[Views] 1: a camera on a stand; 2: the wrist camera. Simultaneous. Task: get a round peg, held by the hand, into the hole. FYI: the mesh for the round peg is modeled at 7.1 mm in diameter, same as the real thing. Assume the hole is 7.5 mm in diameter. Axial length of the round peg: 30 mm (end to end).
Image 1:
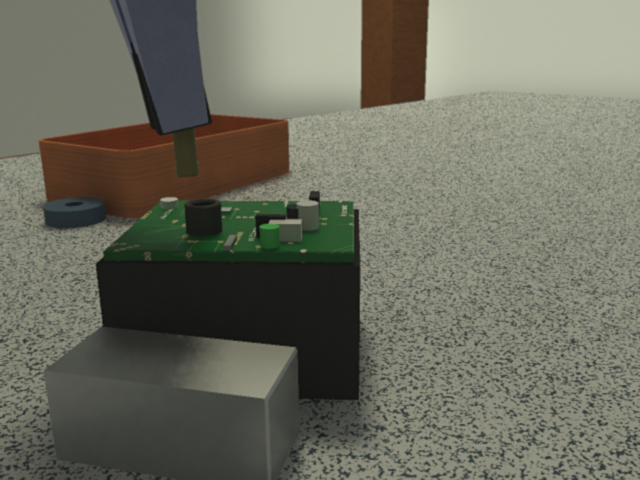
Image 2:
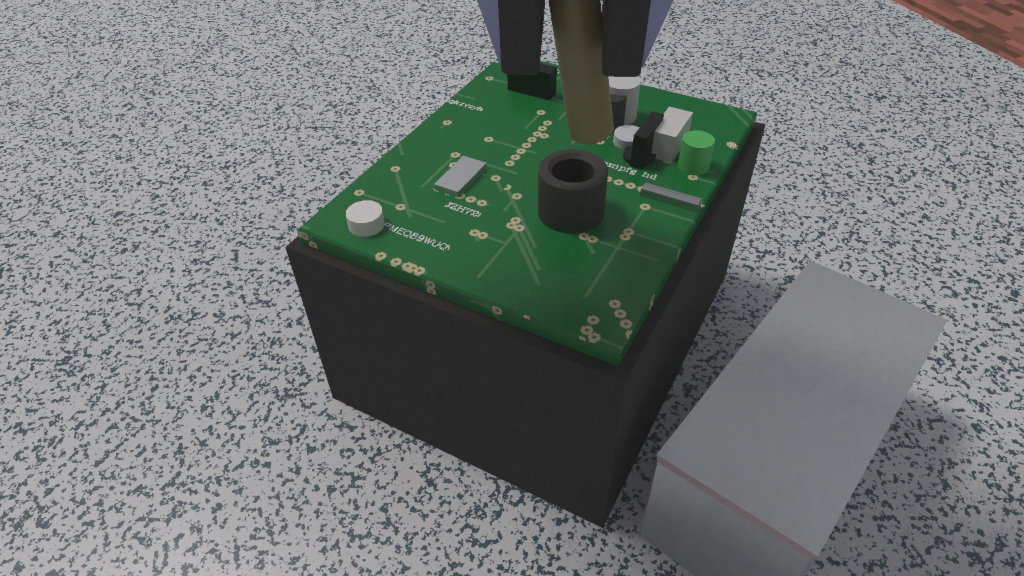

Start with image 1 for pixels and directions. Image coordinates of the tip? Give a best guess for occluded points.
(188, 176)
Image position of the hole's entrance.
(202, 202)
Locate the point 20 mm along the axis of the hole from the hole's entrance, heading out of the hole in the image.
(198, 142)
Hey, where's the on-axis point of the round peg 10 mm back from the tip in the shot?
(184, 145)
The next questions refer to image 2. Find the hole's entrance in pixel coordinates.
(573, 167)
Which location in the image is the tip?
(591, 133)
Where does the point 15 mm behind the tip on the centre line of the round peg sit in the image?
(580, 45)
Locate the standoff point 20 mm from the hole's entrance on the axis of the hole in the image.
(578, 59)
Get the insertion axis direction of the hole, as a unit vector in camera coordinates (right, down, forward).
[0.02, 0.71, 0.70]
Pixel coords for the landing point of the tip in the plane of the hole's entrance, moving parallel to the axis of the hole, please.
(588, 183)
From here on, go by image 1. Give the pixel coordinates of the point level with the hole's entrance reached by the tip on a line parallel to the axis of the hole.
(190, 205)
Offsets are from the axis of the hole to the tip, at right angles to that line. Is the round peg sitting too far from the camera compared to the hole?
No
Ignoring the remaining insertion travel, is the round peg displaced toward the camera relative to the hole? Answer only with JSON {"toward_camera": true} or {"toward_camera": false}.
{"toward_camera": true}
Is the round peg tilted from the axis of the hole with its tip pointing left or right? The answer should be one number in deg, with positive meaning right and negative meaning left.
+2
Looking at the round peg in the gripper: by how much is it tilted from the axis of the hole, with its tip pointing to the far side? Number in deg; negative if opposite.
-10
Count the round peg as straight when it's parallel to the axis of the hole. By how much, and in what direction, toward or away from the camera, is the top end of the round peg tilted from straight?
10° away from the camera
